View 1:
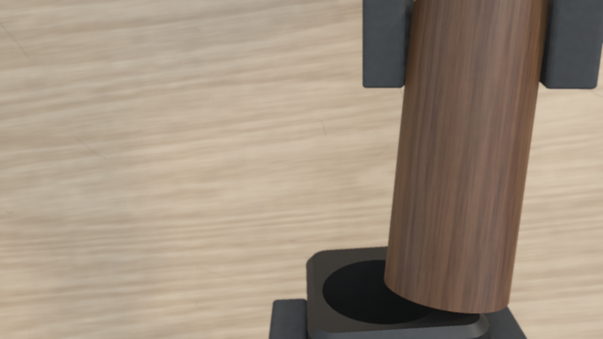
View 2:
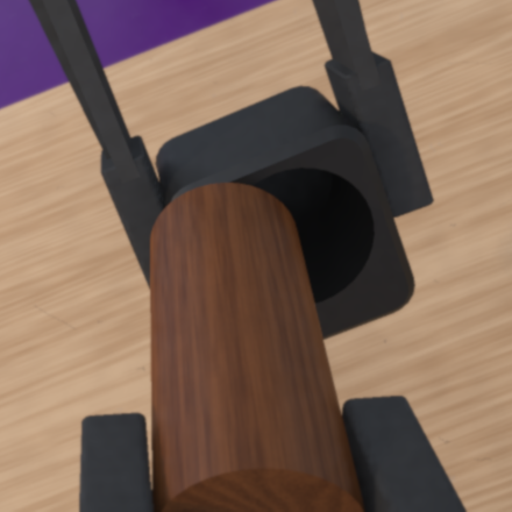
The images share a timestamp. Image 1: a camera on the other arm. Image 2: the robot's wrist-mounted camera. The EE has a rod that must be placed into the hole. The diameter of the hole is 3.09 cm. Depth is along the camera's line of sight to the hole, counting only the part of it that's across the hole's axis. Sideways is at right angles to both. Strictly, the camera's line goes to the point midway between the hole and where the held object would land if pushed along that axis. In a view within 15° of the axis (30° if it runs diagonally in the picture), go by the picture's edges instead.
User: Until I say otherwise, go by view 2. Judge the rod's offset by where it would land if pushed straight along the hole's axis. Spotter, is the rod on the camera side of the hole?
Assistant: Yes
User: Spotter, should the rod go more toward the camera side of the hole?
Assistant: No
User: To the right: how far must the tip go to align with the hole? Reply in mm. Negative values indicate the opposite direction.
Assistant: 13.9
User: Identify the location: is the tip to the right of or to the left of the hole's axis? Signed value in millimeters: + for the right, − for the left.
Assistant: -13.9
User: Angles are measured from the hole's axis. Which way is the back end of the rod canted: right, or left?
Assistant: It's canted left.
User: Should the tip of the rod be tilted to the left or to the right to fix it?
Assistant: The tip should be tilted to the left.
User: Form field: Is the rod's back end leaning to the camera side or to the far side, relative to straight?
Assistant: The back end leans 10° to the far side.
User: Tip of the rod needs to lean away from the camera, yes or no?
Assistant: Yes
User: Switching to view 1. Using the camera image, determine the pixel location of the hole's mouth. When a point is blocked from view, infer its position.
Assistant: (381, 288)
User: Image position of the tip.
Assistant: (444, 287)
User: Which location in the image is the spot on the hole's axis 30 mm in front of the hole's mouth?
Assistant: (379, 178)
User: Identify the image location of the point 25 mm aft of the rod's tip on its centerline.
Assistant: (456, 186)
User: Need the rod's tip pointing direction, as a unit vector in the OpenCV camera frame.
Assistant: [-0.08, 0.99, 0.12]
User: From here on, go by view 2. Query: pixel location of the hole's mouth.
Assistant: (298, 239)
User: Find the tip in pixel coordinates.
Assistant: (223, 244)
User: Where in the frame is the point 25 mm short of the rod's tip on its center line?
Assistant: (233, 330)
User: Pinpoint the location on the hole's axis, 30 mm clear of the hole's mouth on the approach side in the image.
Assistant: (339, 311)
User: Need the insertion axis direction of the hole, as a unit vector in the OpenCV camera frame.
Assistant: [-0.03, -0.36, 0.93]
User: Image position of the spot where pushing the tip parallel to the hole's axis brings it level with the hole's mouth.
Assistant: (220, 237)
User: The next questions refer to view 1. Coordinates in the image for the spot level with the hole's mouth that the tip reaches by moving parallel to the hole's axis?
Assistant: (444, 300)
